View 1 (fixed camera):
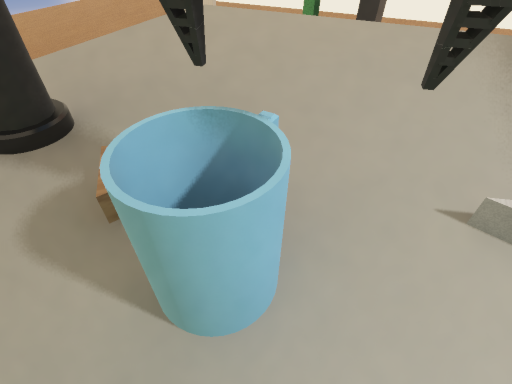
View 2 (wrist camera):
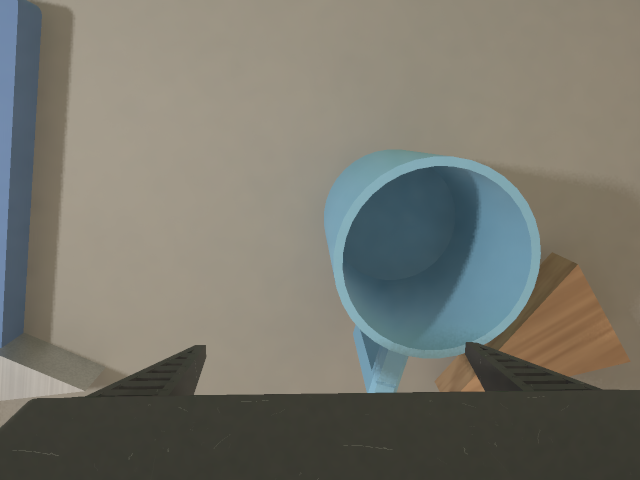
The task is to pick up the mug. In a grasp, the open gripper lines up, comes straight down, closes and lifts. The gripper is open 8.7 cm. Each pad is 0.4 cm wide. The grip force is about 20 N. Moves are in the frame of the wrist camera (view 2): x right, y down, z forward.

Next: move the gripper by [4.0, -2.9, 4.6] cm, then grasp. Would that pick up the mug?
Yes.

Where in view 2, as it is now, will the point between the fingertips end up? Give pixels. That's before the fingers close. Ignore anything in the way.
[424, 257]

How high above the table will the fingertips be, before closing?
7.8 cm

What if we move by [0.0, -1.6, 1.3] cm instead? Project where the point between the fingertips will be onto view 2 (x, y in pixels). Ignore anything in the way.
[335, 297]

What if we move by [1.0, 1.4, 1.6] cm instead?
[362, 378]

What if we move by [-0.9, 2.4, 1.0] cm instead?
[309, 409]

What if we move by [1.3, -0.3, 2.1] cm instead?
[369, 328]

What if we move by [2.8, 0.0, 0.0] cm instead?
[421, 349]

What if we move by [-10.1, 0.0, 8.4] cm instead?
[132, 312]

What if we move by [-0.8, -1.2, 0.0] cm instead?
[313, 314]
